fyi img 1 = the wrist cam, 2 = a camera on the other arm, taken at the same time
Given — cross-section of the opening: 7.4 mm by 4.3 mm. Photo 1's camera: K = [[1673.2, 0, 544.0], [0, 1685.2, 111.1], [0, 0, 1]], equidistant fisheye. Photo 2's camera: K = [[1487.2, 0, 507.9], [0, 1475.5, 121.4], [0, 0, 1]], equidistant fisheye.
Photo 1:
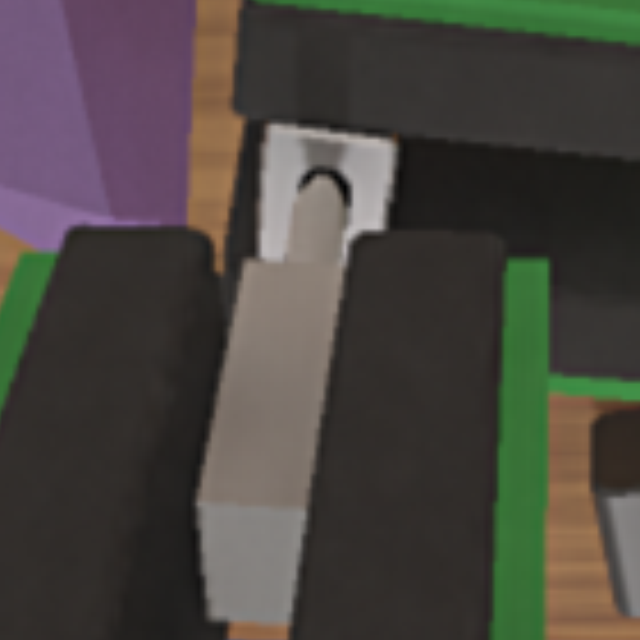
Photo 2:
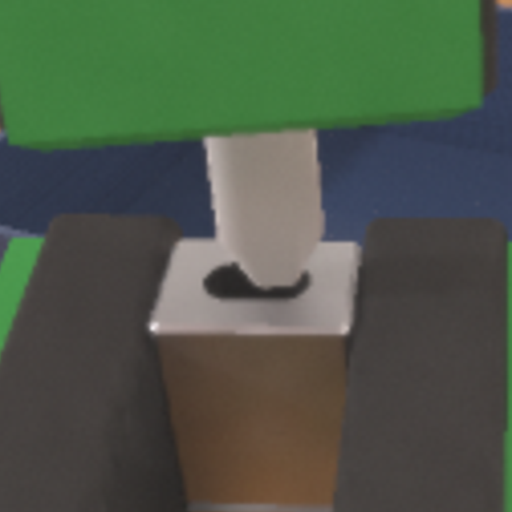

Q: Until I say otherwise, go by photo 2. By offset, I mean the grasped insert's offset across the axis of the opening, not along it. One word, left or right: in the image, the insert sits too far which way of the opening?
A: right

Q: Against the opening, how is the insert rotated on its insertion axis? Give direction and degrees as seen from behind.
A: Anticlockwise 5°

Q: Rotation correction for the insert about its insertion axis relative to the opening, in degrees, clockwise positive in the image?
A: +5

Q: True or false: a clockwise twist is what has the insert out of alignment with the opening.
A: False
